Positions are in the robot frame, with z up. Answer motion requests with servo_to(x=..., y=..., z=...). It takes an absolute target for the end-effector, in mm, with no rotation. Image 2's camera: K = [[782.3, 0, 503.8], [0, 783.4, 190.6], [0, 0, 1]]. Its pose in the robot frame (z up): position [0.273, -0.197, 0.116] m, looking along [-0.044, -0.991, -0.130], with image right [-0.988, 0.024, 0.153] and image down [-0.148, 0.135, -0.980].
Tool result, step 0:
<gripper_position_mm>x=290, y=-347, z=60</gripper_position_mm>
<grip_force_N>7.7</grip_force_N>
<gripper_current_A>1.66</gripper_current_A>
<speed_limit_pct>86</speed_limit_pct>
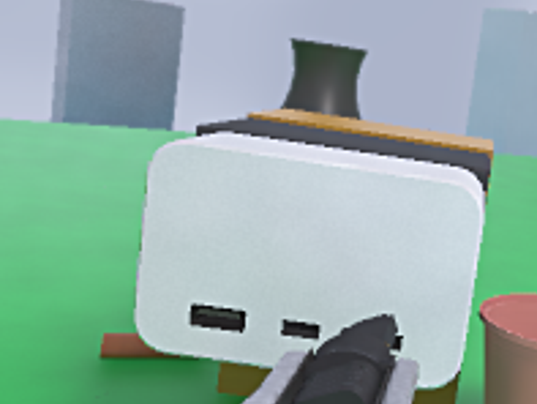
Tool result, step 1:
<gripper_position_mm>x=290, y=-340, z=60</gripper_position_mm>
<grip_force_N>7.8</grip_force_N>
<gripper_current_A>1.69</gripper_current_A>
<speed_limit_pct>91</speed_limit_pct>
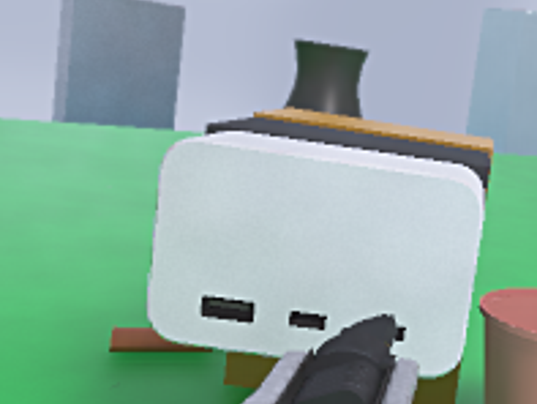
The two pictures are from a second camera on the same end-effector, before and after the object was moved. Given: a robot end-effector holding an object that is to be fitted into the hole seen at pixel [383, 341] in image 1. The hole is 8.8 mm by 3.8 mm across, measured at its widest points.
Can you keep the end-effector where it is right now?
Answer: servo_to(x=290, y=-340, z=60)

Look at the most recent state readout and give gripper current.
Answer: 1.69 A

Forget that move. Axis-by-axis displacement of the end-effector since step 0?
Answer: x=0, y=7, z=0
